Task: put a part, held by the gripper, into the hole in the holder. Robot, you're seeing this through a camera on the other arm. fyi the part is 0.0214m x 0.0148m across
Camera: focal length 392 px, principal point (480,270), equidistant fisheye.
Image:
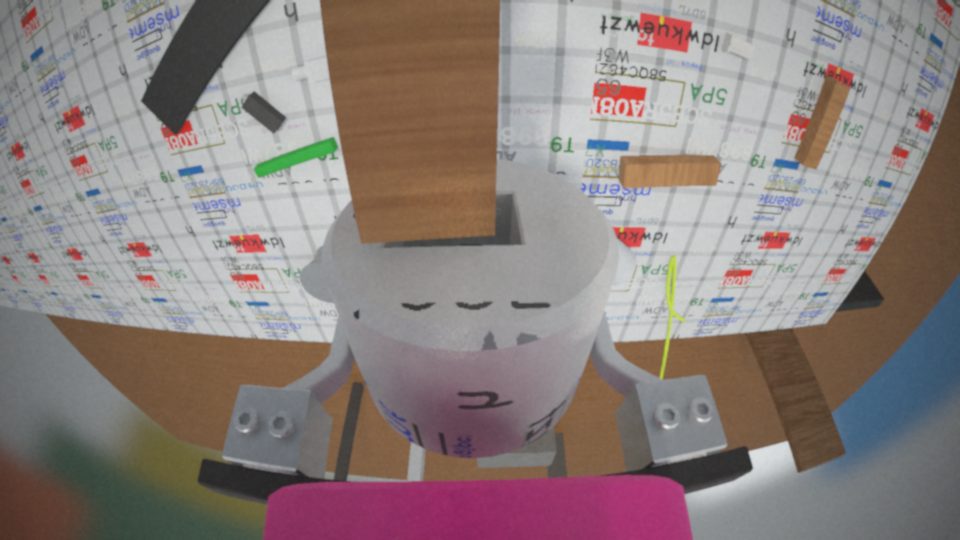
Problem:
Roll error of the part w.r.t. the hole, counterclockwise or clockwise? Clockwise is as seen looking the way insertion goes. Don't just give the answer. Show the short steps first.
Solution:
Across its tip, its midline runs from (367,217) to (489,210)
Matched to the hole, that would run from (367,215) to (489,212)
So it's rolled about 4° counterclockwise
Final answer: counterclockwise
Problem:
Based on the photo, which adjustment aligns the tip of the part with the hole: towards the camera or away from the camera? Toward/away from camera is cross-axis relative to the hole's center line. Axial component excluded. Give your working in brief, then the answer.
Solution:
Tip at (427,213), hole at (453,216)
Gap along the axis ≈ 2.3 mm
Pushed straight in, it lands at (428,224)
Its miss has a component of 6.6 px towards the camera
Scale that way ≈ 3.17 px/mm
Offset = 6.6 / 3.17 = 2.1 mm
Final answer: away
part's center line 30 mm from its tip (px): (414,36)
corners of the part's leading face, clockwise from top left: (372,196), (484,189), (494,235), (361,243)
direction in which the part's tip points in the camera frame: [0.00, 0.74, 0.67]
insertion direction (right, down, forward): [0.00, 0.74, 0.67]
